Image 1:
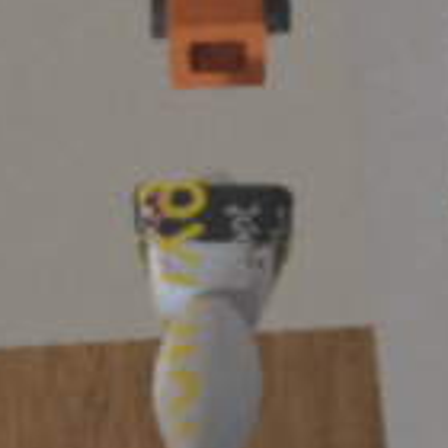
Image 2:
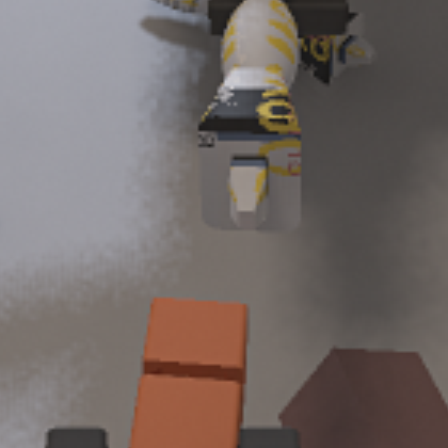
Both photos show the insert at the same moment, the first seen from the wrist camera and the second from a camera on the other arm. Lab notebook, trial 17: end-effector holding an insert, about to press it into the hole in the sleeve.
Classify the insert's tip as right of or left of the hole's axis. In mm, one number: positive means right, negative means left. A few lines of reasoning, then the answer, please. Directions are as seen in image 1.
Leading end at (215, 177), hole at (217, 57)
Gap along the axis ≈ 17.7 mm
Pushed straight in, it lands at (212, 80)
Its miss has a component of 5.8 px left
Scale that way ≈ 8.04 px/mm
Offset = 5.8 / 8.04 = 0.7 mm
Answer: -0.7

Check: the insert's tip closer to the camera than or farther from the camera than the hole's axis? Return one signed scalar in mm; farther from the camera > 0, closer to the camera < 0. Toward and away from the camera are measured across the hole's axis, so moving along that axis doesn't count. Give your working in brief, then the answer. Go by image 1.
Image 1: leading end at (215, 177), hole at (217, 57)
Image 2: leading end at (246, 220), hole at (199, 342)
Let g be the gap along the axis, d the offset away from image 1's camera, and s the offset to the right in image 1
s ≈ -0.7 mm
In image 1 it looks 13.9 mm out along the axis: 0.62 g + 0.79 d = 13.9
In image 2 it looks 3.6 mm across the axis (right is positive): 1.0 d + 0.08 s = 3.6
Solving: g = 17.8 mm, d = 3.7 mm
Answer: +3.7

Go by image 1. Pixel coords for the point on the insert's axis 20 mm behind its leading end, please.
(210, 306)

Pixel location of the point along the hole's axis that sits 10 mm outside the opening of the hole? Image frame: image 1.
(219, 109)

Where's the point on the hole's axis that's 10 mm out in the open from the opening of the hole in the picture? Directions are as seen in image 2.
(207, 272)

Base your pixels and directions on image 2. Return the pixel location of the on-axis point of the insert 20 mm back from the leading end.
(256, 103)

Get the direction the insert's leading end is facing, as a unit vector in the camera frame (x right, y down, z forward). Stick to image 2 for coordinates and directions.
[-0.10, 0.58, -0.81]

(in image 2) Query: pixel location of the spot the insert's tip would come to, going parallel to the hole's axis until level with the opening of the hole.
(235, 339)
